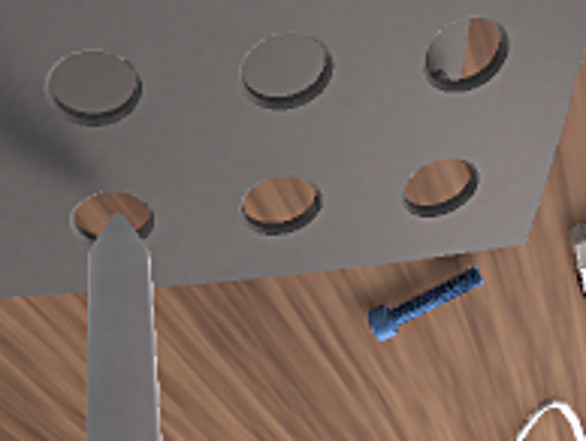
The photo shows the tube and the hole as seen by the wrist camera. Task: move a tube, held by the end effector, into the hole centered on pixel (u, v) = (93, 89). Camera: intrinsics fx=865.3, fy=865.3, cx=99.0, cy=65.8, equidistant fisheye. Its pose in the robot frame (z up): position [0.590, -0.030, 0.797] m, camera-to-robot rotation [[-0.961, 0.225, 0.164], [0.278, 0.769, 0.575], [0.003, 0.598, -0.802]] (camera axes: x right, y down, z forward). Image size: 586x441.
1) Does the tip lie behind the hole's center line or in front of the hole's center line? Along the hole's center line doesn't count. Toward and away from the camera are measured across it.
Behind
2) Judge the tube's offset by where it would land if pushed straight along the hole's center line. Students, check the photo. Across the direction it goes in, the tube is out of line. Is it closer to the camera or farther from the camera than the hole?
Farther
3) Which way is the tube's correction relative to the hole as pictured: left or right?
Left
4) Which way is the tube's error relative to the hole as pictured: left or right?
Right
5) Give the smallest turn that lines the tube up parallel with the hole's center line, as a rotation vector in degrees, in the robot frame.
[-3, 1, 0]
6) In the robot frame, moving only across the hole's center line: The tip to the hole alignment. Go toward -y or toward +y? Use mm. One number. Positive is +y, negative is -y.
-23
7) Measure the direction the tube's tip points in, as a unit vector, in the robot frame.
[0.01, 0.05, -1.00]
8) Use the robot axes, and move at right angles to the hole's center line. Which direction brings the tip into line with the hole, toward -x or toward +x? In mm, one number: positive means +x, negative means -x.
-3
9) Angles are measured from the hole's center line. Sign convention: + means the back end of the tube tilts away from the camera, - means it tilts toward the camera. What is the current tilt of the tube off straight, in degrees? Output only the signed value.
-3
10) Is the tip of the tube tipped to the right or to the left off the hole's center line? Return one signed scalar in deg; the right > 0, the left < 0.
0
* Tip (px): (117, 218)
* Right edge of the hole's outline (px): (137, 88)
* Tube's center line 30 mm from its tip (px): (121, 374)
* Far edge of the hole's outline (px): (93, 123)
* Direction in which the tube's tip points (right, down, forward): [0.00, -0.55, 0.83]
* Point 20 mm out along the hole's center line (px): (92, 189)
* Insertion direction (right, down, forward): [0.00, -0.60, 0.80]
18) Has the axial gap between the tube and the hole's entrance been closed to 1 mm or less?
No
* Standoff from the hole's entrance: 4 mm
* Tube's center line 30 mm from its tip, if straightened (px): (121, 381)
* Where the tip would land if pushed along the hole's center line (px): (117, 201)
